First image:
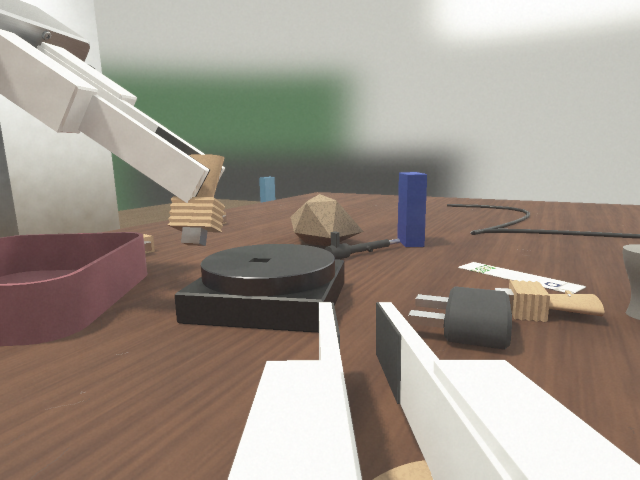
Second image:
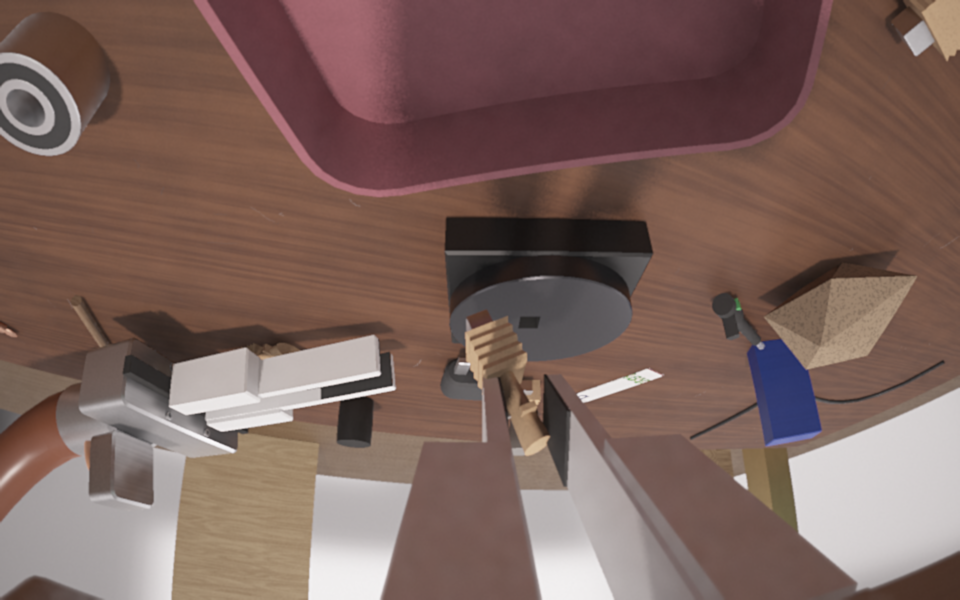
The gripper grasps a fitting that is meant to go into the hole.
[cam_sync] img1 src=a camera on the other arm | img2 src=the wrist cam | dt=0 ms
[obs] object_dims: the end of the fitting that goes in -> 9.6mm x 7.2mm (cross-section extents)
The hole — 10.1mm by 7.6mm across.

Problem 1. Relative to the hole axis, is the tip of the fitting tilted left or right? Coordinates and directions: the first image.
Left
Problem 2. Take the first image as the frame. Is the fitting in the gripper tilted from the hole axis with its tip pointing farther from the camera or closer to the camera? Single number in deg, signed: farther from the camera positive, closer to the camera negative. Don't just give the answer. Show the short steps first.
If it were straight, the fitting would be seen about 78° from end-on
It's seen about 99° from end-on
Its back end leans 99 - 78 = 21° farther from the camera, so its tip points closer to the camera
Answer: -21
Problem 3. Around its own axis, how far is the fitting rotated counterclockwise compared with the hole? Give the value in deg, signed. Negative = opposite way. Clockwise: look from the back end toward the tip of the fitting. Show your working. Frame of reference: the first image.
Across its tip, its midline runs from (184, 244) to (202, 244)
Matched to the hole, that would run from (184, 244) to (202, 244)
So it's rolled about 0°
Answer: 0
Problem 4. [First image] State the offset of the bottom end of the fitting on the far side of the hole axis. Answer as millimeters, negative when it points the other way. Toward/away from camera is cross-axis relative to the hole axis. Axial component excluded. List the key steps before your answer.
The first image: tip at (193, 244), hole at (260, 260)
The second image: tip at (476, 319), hole at (529, 322)
Let g be the gap along the axis, d the offset away from the first image's camera, and s the offset to the right in the first image
s ≈ -32.5 mm
In the first image it looks 9.4 mm out along the axis: 0.97 g + 0.25 d + 0.02 s = 9.4
In the second image it looks -16.8 mm across the axis (right is positive): 0.96 d + 0.28 s = -16.8
Solving: g = 12.4 mm, d = -8.0 mm
Answer: -8.0
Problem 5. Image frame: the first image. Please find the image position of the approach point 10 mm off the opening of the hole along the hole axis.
(259, 241)
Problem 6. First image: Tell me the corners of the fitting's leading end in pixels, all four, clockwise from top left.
(181, 242), (199, 243), (205, 246), (188, 245)
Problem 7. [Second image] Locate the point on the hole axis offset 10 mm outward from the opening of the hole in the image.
(530, 346)
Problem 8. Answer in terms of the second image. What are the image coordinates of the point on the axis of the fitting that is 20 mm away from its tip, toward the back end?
(502, 373)
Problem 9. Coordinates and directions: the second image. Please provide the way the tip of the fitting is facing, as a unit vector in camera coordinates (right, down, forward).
[-0.40, -0.80, 0.44]
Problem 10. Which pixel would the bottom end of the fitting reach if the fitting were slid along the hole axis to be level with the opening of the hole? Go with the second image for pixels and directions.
(476, 286)
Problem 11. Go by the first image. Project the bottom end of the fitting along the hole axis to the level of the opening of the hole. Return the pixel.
(195, 268)
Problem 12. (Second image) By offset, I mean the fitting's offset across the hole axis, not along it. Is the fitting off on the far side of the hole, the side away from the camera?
No
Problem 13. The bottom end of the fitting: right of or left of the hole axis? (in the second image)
Left
